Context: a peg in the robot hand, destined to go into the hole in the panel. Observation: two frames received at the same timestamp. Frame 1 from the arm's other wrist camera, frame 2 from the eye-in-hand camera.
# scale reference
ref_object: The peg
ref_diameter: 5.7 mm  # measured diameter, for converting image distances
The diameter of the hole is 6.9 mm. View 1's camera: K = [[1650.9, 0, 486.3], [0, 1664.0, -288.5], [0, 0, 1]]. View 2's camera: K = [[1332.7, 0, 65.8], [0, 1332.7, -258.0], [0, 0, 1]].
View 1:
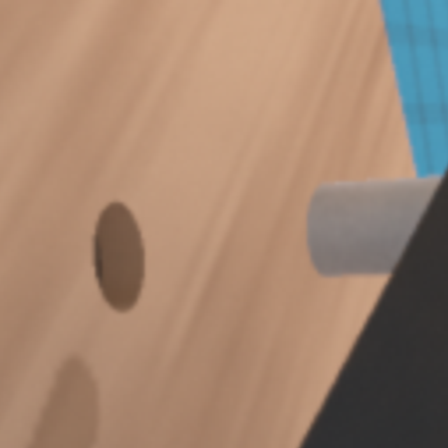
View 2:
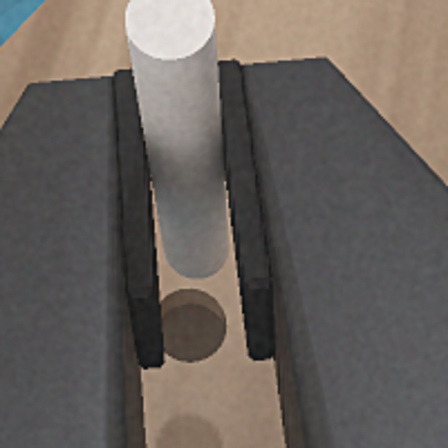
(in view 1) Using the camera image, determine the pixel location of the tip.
(326, 229)
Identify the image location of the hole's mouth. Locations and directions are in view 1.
(119, 256)
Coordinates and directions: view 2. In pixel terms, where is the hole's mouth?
(189, 324)
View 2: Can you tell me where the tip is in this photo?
(196, 245)
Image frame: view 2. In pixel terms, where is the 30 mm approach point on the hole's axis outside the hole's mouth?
(168, 151)
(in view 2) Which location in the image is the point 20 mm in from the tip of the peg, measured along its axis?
(184, 147)
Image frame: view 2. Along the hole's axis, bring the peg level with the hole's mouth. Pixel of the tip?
(203, 318)
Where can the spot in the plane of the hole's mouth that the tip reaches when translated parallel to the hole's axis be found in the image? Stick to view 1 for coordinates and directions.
(130, 262)
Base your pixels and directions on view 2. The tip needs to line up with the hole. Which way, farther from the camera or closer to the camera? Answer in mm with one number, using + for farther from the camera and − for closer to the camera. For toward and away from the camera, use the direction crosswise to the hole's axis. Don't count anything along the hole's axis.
-0.4
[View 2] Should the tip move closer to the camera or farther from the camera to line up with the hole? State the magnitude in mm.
0.4 mm closer
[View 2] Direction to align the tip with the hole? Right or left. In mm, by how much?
1.4 mm left
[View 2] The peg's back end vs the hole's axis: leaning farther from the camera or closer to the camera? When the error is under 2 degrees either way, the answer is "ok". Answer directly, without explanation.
Closer
